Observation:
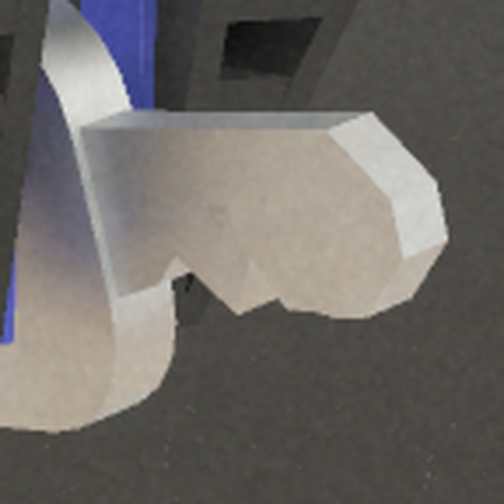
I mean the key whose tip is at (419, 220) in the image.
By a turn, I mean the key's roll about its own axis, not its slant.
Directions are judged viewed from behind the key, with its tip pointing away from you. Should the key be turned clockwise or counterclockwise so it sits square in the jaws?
counterclockwise
